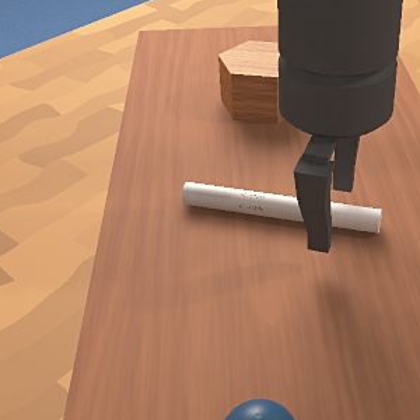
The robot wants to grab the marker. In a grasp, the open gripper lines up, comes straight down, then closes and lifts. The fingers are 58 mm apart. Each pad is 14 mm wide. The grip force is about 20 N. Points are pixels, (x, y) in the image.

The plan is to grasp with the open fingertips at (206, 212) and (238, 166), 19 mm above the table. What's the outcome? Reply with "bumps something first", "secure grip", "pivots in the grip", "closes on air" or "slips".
closes on air
